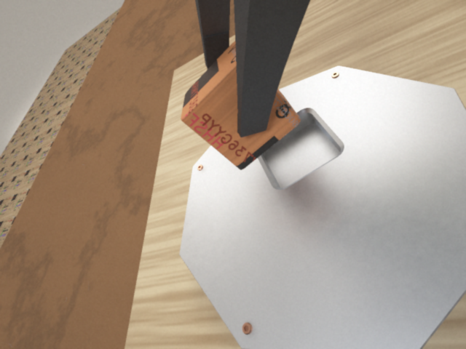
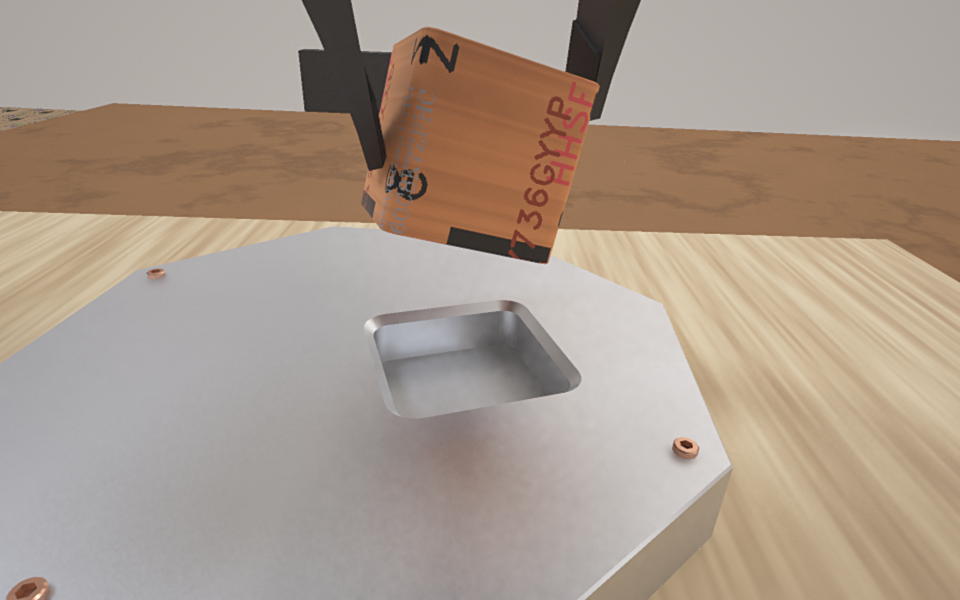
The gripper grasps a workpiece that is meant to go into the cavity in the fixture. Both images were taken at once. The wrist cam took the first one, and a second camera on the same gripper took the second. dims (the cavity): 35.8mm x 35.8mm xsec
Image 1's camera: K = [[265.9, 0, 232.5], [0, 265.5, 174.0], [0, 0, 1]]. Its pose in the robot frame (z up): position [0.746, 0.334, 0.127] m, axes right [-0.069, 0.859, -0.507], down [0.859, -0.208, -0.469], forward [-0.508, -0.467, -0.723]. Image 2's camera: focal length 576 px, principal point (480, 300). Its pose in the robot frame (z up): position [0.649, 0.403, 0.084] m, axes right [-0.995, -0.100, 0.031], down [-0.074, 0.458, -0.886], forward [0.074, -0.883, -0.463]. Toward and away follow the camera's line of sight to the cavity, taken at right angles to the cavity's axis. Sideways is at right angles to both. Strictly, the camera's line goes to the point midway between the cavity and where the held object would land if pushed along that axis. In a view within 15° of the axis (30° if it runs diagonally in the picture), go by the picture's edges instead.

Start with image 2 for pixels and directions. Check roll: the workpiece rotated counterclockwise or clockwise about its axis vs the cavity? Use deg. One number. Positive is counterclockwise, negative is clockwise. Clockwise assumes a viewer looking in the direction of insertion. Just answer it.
-2
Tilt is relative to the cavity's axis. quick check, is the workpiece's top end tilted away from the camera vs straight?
yes
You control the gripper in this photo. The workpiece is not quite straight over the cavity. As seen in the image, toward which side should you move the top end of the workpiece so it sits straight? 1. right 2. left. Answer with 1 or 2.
2
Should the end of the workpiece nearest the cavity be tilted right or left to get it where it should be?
right
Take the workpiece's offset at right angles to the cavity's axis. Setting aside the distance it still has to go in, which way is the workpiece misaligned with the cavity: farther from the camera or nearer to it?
Farther
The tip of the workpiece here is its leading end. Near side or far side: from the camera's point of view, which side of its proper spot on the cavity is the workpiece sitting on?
Far side
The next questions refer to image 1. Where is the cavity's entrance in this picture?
(293, 146)
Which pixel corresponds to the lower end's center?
(262, 130)
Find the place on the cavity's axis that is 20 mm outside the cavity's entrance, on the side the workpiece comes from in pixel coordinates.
(279, 123)
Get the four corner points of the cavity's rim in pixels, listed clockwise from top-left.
(254, 144), (307, 108), (343, 149), (278, 189)
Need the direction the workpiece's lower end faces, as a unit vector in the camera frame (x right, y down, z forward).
[0.68, 0.56, 0.47]
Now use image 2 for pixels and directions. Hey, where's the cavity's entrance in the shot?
(466, 349)
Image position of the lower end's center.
(448, 232)
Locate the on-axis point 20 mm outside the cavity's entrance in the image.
(468, 264)
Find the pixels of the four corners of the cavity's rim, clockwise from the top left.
(370, 319), (514, 301), (578, 383), (399, 414)
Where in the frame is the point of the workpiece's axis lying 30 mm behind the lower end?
(485, 83)
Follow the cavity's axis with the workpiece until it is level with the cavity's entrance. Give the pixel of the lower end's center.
(448, 331)
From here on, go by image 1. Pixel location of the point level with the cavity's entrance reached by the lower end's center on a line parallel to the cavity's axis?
(281, 157)
